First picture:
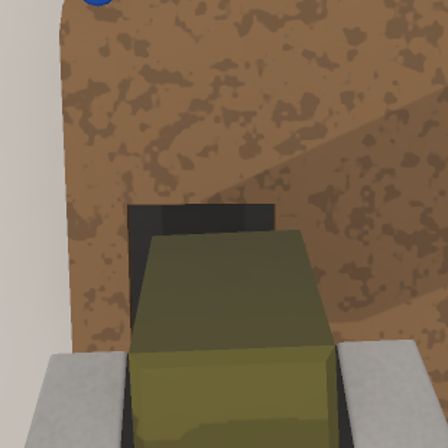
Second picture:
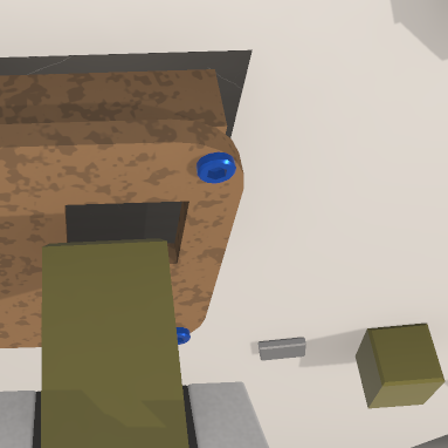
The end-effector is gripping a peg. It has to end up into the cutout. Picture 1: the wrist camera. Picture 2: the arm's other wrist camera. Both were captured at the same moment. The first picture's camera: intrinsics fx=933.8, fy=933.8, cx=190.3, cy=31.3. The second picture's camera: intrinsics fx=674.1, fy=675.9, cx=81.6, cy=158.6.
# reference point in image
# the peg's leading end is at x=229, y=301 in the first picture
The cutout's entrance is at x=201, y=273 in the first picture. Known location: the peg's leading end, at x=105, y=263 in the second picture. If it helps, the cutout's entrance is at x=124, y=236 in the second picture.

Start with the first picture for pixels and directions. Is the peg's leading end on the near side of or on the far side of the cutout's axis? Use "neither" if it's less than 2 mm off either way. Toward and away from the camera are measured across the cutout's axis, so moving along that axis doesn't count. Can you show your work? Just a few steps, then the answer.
The first picture: tip at x=229, y=301, cutout at x=201, y=273
The second picture: tip at x=105, y=263, cutout at x=124, y=236
Let g be the gap along the axis, d the offset away from the first picture's camera, and s the offset to the right in the first picture
s ≈ 3.7 mm
In the first picture it looks 3.5 mm out along the axis: 0.43 g + 0.9 d - 0.03 s = 3.5
In the second picture it looks 4.3 mm out along the axis: 0.85 g - 0.52 d - 0.04 s = 4.3
Solving: g = 5.9 mm, d = 1.2 mm
Answer: neither
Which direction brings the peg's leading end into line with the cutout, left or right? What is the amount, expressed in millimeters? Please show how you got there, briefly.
Tip at x=229, y=301, cutout at x=201, y=273
Gap along the axis ≈ 6.0 mm
Pushed straight in, it lands at x=228, y=281
Its miss has a component of 26.7 px right
Scale that way ≈ 7.2 px/mm
Offset = 26.7 / 7.2 = 3.7 mm
Answer: 3.7 mm left
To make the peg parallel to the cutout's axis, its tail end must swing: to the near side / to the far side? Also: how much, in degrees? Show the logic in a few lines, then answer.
If it were straight, the peg would be seen about 27° from end-on
It's seen about 22° from end-on
Its tail end leans 27 - 22 = 5° to the near side, so its tip points to the far side
Answer: 5 deg to the far side
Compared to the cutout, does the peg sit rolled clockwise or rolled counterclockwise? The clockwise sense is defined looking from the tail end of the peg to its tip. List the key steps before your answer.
Across its tip, its midline runs from x=164, y=303 to x=294, y=298
Matched to the cutout, that would run from x=164, y=301 to x=294, y=300
So it's rolled about 2° counterclockwise
Answer: Counterclockwise
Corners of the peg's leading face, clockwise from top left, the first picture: x=160, y=240, x=291, y=235, x=296, y=360, x=168, y=366
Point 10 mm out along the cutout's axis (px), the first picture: x=200, y=307
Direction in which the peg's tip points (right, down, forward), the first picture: [0.02, -0.10, 0.99]
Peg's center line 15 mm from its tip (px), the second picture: x=109, y=353
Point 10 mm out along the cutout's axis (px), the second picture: x=128, y=288
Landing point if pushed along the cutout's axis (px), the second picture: x=103, y=233
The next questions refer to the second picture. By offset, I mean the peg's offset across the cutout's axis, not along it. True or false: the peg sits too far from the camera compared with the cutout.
False
